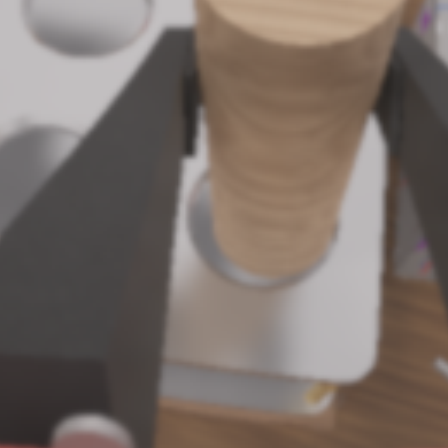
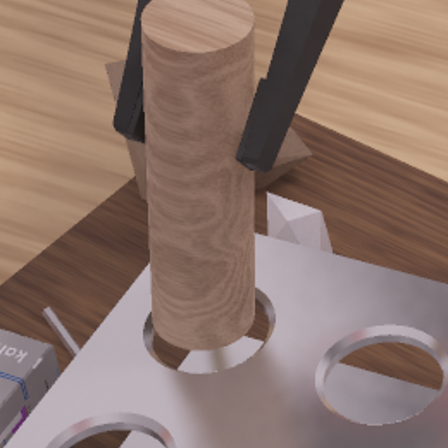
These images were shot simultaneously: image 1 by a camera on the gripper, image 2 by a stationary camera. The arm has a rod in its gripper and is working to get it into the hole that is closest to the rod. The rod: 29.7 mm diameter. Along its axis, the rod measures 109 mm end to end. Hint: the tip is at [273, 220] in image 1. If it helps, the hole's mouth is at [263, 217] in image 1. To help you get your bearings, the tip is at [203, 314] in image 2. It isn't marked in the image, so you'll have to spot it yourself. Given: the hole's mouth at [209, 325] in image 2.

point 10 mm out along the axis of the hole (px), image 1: [268, 201]
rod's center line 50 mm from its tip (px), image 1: [282, 136]
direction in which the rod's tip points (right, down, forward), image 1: [0.00, 0.53, 0.85]
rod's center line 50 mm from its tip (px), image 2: [201, 185]
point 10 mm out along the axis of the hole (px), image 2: [204, 301]
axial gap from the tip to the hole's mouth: 2.0 mm
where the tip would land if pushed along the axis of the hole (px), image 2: [204, 319]
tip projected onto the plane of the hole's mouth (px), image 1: [272, 223]
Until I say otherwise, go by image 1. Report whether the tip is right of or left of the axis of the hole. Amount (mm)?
right, 2.8 mm
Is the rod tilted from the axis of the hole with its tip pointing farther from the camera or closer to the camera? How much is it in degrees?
farther, 5°
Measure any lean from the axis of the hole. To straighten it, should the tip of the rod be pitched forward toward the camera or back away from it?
The tip should be pitched forward toward the camera.
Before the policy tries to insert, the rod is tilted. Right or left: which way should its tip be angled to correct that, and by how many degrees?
Left, 5 degrees
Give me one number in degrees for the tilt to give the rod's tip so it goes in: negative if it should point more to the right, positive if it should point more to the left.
+5°
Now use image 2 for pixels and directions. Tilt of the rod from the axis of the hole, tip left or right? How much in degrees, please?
left, 7°
